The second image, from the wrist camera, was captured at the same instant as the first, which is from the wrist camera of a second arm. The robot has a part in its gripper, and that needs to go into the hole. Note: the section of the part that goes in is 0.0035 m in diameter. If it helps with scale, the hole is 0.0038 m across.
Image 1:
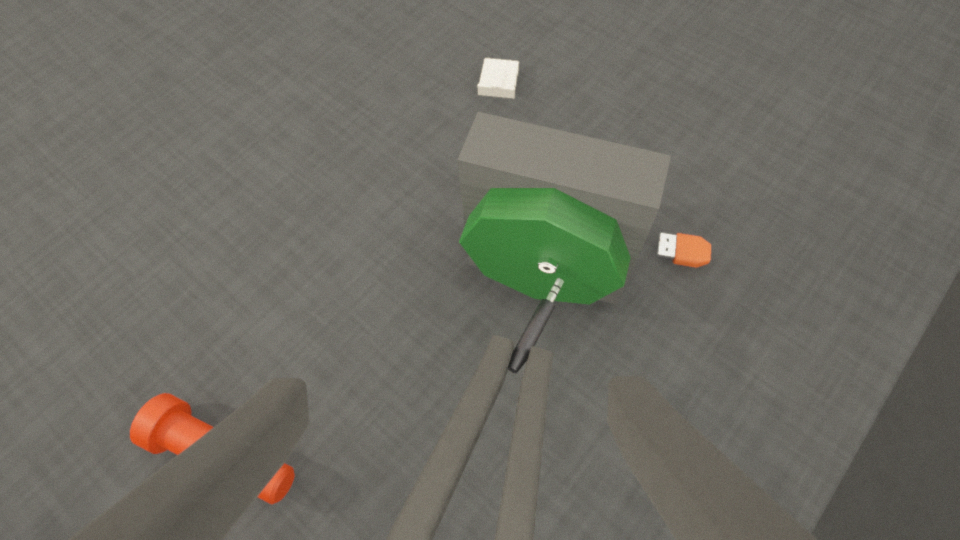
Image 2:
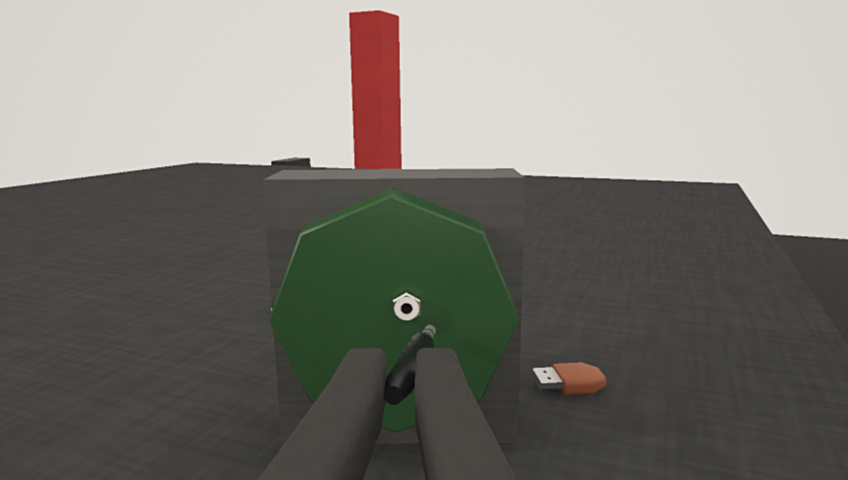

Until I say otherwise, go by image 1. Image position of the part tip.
(560, 280)
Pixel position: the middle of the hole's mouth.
(546, 268)
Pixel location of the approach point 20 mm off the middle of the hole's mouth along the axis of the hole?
(534, 306)
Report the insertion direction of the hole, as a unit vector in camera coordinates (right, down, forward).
[0.31, -0.85, 0.42]
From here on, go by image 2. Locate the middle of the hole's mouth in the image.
(406, 308)
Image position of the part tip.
(430, 329)
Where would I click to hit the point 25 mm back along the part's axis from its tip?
(414, 357)
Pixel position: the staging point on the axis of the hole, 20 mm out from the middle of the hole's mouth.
(404, 333)
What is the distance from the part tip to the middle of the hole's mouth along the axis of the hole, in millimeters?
0.4 mm
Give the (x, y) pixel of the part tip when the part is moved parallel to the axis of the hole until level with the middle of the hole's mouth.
(430, 329)
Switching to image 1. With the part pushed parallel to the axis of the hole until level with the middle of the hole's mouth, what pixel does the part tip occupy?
(560, 279)
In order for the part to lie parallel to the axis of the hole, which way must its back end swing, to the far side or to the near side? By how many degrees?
far side, 4 degrees
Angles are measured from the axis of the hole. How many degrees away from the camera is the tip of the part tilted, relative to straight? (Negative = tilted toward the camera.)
4°
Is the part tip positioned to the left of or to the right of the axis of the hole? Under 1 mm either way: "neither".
right
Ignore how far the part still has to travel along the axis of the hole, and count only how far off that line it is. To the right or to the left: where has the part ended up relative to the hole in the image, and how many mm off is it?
To the right, 7.6 mm
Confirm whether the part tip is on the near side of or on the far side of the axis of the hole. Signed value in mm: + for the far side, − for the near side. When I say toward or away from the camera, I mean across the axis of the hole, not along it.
6.5
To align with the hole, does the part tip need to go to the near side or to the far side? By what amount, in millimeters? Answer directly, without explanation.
near side, 6.5 mm
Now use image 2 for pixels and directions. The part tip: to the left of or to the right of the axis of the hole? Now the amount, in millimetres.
right, 7.6 mm
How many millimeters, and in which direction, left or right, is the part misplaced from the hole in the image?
7.6 mm, right
